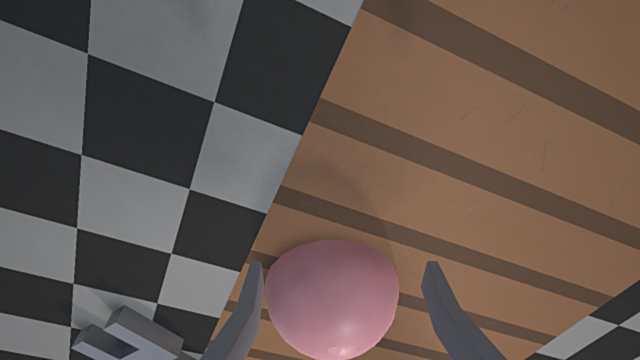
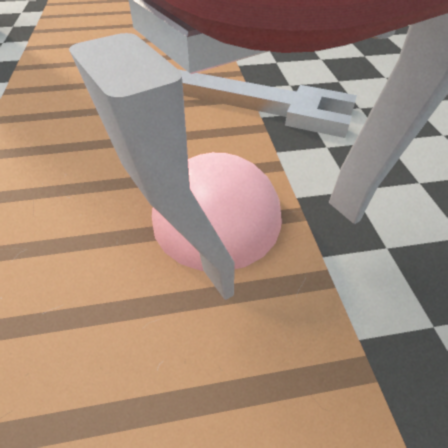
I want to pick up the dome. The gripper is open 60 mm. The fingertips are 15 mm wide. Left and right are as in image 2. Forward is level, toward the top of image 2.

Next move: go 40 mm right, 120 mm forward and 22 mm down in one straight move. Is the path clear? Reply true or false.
false
